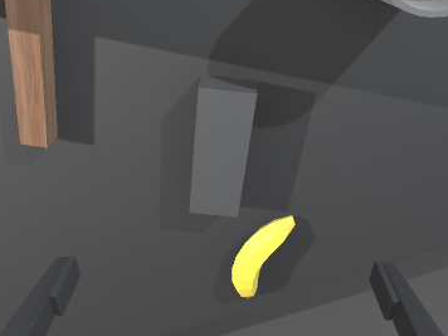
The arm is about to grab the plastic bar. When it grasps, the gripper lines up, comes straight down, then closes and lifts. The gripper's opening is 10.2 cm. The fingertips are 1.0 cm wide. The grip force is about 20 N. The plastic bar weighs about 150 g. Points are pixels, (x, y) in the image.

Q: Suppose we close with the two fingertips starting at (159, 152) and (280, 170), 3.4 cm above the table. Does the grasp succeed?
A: No.
